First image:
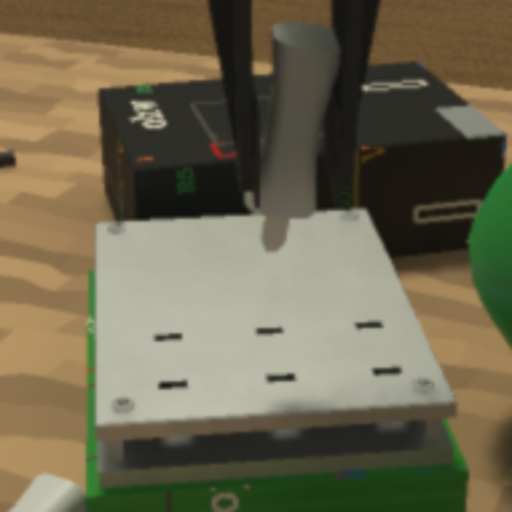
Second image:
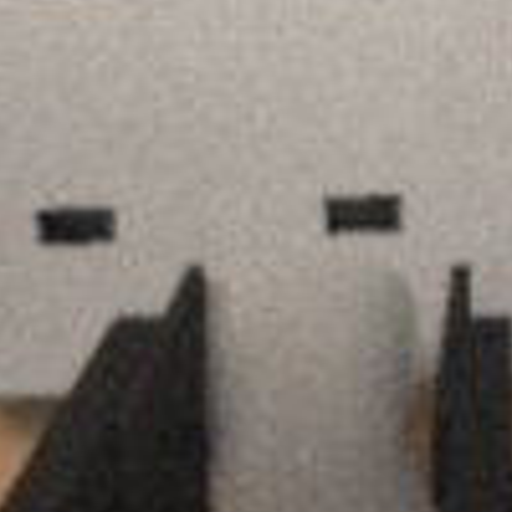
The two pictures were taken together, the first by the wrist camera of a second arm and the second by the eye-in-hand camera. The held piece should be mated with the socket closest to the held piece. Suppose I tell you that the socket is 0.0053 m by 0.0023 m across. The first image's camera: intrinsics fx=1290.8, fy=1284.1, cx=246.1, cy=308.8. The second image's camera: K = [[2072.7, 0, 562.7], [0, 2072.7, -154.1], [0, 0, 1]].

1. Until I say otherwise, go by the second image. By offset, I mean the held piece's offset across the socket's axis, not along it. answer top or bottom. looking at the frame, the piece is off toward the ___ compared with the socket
top
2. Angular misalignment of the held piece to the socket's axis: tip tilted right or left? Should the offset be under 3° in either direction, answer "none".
Left
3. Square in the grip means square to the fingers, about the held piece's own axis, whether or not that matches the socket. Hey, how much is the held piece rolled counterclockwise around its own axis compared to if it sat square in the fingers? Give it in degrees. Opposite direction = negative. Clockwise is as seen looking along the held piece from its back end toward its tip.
0
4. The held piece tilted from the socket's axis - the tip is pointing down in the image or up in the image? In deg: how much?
Up, 7°
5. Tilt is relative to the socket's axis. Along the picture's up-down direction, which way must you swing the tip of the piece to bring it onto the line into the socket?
Downward
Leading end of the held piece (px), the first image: (270, 251)
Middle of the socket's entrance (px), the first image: (280, 377)
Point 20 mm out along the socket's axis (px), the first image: (280, 288)
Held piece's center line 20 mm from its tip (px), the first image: (287, 158)
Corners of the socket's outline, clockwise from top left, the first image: (267, 375), (293, 374), (294, 380), (268, 381)
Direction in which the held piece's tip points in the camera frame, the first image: [-0.14, 0.82, 0.56]
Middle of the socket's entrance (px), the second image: (363, 214)
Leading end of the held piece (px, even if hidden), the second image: (297, 281)
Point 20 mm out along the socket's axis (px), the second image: (337, 277)
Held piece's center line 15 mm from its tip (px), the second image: (306, 379)
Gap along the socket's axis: 27.2 mm
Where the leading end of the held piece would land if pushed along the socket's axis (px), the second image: (339, 194)
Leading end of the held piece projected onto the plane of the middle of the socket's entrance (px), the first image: (271, 374)
